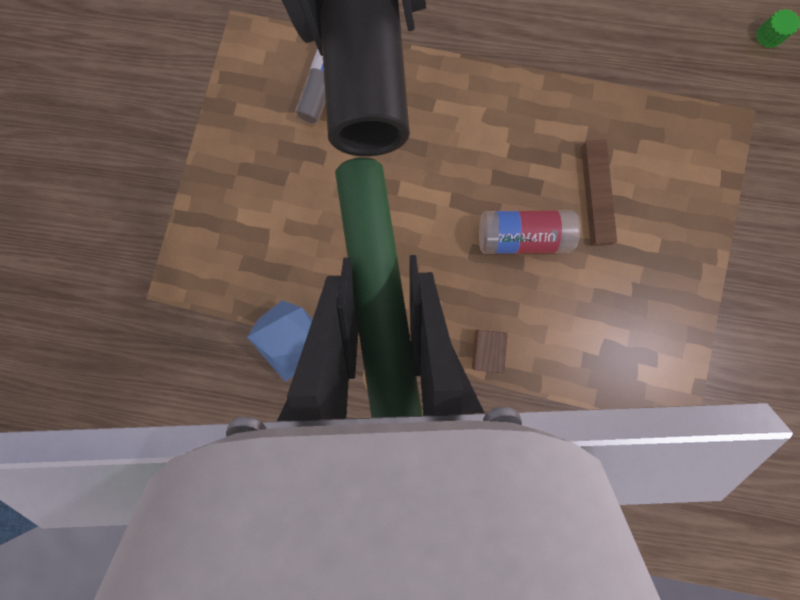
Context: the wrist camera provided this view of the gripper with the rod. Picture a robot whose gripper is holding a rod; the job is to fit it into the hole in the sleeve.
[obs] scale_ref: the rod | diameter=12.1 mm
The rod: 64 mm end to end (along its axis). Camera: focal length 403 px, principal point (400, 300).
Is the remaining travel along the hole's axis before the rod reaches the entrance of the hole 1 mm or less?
Yes

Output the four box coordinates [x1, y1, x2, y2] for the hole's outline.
[339, 122, 398, 152]

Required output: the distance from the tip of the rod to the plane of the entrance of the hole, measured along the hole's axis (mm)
1 mm

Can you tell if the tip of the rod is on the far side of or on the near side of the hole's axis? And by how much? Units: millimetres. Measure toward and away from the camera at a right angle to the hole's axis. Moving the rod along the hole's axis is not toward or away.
Far side, 13 mm

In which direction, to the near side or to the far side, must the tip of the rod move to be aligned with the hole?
Near side

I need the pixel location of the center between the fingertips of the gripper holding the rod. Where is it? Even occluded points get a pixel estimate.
(382, 293)

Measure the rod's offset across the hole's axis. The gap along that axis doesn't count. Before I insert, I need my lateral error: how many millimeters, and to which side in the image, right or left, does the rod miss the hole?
3 mm, left

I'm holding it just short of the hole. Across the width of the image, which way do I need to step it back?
To the right.

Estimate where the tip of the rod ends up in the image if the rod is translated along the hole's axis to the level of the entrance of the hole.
(358, 164)

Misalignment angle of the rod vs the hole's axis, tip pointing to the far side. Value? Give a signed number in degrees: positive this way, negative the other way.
0

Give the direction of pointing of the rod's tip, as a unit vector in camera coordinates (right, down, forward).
[-0.16, -0.98, 0.09]

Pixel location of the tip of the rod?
(358, 166)

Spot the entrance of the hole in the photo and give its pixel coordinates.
(369, 138)

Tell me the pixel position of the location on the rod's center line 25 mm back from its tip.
(373, 263)

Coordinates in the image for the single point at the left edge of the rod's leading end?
(338, 169)

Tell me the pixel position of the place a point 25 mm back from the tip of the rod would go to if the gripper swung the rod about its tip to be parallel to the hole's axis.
(365, 264)

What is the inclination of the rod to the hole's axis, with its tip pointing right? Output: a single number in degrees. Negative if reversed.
-4

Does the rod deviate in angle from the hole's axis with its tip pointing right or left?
Left

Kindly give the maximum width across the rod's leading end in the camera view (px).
40 px

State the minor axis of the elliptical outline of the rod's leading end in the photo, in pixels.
17 px
